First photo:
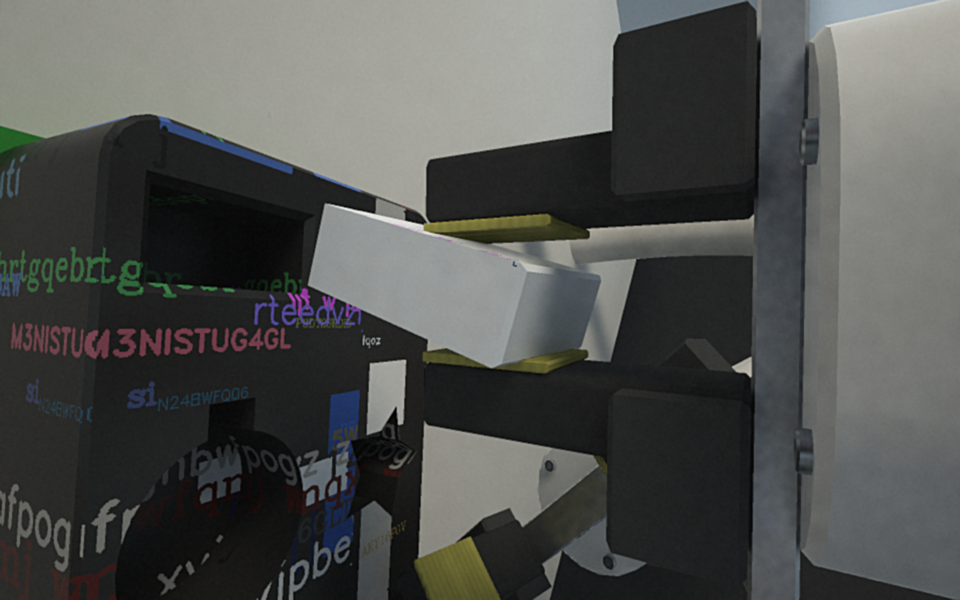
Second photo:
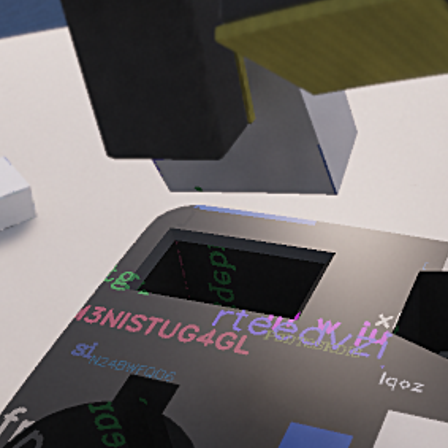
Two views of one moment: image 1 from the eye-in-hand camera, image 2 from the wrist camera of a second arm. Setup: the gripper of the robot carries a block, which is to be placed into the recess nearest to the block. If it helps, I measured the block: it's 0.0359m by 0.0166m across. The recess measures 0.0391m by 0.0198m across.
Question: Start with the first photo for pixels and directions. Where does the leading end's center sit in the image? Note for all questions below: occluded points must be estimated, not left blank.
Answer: [378, 252]
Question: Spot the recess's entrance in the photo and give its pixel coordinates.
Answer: [242, 246]
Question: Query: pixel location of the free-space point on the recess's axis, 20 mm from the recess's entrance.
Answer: [304, 244]
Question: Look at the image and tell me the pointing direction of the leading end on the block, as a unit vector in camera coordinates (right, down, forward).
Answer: [-0.81, -0.29, 0.50]
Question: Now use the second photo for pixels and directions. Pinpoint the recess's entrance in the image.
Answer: [228, 269]
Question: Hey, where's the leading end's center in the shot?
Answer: [263, 164]
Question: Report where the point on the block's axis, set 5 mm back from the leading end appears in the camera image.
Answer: [256, 147]
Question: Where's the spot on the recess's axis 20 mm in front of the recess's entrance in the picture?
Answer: [214, 196]
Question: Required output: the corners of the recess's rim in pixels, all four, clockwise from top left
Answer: [173, 233], [324, 256], [292, 312], [134, 284]
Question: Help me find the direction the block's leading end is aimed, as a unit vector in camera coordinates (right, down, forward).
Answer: [0.24, 0.47, 0.85]
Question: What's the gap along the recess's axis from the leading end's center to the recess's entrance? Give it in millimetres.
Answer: 30 mm
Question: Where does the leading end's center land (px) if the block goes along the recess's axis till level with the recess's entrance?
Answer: [279, 279]
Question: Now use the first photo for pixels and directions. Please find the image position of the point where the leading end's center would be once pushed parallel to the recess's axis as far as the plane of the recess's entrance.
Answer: [287, 255]
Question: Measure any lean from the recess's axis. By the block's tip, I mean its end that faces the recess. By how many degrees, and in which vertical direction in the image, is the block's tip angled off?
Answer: 15° up
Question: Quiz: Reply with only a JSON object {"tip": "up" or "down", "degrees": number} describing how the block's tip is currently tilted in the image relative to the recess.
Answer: {"tip": "up", "degrees": 15}
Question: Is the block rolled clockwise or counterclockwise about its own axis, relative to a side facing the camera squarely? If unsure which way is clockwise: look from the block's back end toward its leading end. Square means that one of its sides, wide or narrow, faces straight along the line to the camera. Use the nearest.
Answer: counterclockwise
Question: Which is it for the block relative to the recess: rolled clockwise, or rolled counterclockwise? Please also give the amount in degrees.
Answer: 3° counterclockwise
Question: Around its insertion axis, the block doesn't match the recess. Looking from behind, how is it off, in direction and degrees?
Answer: Counter-clockwise by 3°
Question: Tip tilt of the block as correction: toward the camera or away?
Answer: As correction, the tip should be tilted 7° toward the camera.
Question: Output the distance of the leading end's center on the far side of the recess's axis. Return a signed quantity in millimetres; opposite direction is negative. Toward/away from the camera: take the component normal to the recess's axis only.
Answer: 12
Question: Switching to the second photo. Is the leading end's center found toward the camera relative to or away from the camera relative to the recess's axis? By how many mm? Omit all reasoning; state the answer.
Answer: 6 mm toward
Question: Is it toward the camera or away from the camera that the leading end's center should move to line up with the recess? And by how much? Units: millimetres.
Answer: 6 mm away
